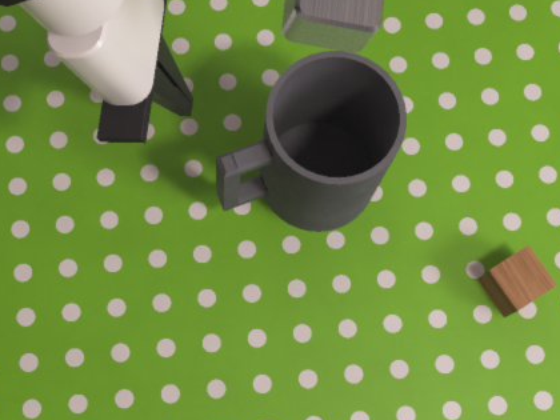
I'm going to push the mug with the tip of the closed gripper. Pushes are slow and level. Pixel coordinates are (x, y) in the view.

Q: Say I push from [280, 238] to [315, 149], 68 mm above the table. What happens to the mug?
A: It slides along with almost no turn.
